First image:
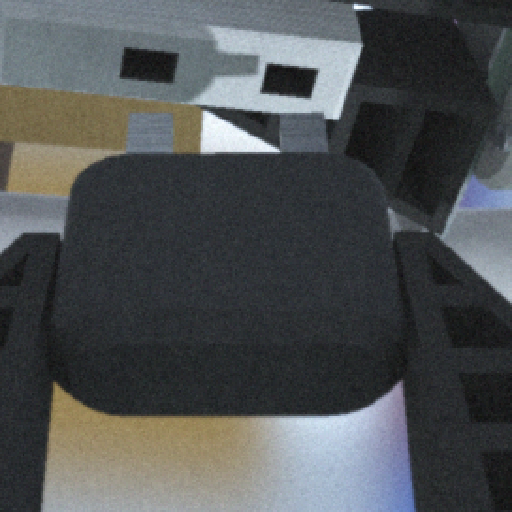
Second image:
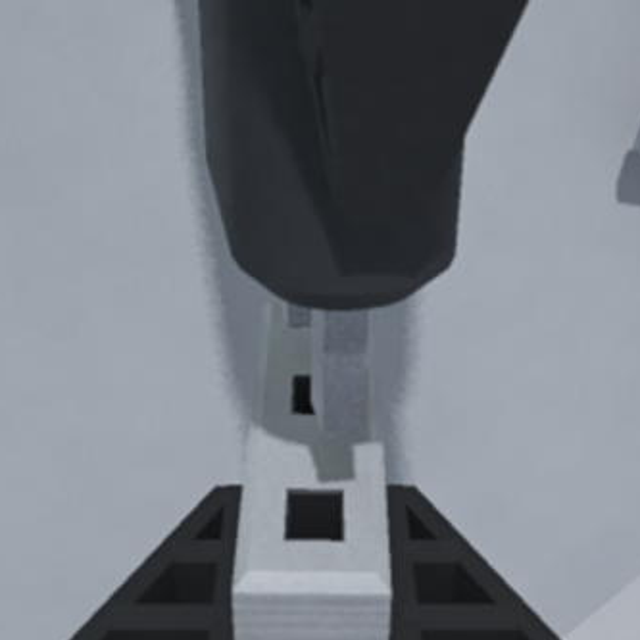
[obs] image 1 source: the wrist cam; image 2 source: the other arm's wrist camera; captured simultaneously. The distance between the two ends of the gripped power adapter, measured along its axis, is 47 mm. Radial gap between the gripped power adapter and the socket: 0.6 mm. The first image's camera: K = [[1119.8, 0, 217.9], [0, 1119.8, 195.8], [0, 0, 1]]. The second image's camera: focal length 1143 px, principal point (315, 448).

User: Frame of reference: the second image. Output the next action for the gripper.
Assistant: Tilt the gripped power adapter's back end 3° to the near side, pivoting on its leading end. Twist it 10° clockwise, as seen from its back end. Then guide it straight in.

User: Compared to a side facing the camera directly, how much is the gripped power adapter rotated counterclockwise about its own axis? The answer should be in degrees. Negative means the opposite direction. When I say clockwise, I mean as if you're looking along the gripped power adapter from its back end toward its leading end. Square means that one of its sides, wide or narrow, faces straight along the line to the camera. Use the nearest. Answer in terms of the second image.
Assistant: 10
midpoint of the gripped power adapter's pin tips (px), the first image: (226, 121)
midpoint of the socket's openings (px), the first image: (219, 73)
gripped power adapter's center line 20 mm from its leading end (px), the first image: (227, 216)
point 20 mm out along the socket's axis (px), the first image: (226, 160)
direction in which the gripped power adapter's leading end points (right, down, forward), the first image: [0.00, -0.69, 0.73]
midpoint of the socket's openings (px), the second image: (316, 450)
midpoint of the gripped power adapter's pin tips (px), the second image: (317, 363)
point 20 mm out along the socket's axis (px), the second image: (316, 289)
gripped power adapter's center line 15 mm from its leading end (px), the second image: (318, 227)
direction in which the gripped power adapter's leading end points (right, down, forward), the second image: [-0.01, 0.83, 0.55]
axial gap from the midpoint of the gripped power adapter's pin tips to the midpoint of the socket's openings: 11.5 mm
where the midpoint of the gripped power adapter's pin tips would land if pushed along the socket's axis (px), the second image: (317, 452)
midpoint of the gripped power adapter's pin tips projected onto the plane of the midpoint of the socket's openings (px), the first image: (222, 73)

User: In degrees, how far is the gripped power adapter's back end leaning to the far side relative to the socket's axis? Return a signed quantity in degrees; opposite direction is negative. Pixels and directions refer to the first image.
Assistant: -1

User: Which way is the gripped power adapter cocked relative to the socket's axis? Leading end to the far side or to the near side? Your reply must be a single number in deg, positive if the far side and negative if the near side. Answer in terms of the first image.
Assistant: 1
